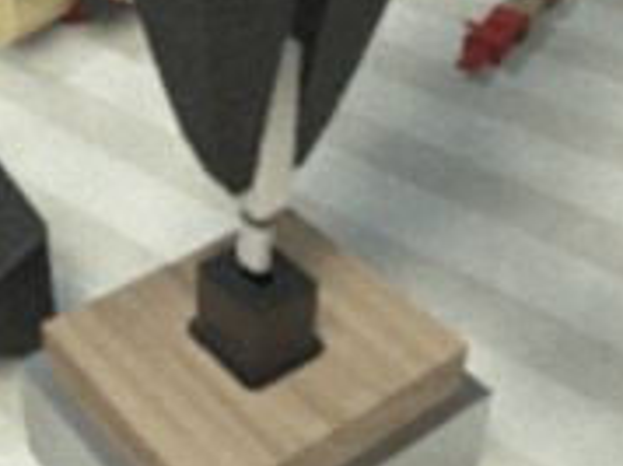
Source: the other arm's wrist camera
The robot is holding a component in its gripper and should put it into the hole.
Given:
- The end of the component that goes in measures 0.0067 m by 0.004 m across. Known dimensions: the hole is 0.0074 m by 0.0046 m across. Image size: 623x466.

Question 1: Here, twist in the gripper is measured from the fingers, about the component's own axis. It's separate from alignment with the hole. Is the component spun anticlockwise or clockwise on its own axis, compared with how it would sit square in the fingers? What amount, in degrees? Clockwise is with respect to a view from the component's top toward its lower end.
Hard to tell from this view: probably between 28 degrees clockwise and 6 degrees anticlockwise. A closer look or another angle would help.
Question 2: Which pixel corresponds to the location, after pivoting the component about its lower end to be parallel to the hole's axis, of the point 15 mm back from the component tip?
(256, 196)
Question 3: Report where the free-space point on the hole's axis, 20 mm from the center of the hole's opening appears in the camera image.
(260, 190)
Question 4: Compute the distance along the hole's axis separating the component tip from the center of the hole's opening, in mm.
4.8 mm
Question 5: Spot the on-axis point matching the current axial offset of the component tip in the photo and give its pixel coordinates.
(258, 255)
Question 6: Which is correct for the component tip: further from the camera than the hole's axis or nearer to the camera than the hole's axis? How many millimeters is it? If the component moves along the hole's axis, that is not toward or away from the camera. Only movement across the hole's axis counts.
Nearer, 1.4 mm
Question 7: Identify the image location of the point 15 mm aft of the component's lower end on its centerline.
(256, 196)
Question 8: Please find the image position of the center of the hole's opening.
(257, 274)
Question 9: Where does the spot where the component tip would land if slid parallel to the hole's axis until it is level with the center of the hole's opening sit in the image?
(253, 279)
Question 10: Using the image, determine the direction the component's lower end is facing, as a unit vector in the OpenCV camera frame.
[0.01, 0.81, 0.58]
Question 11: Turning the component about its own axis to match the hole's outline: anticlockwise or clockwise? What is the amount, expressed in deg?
Unclear from this view: somewhere between 6 degrees clockwise and 28 degrees anticlockwise. A closer look or another angle would help.
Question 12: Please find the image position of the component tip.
(253, 260)
